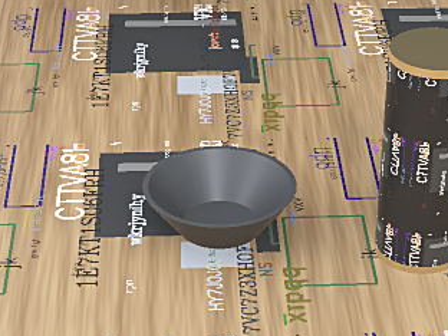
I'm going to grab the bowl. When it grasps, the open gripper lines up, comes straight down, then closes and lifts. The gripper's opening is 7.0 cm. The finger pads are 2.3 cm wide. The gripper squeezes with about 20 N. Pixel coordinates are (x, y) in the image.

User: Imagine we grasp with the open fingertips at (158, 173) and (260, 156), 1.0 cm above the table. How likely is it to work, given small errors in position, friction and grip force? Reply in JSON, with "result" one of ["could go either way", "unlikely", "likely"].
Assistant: {"result": "unlikely"}
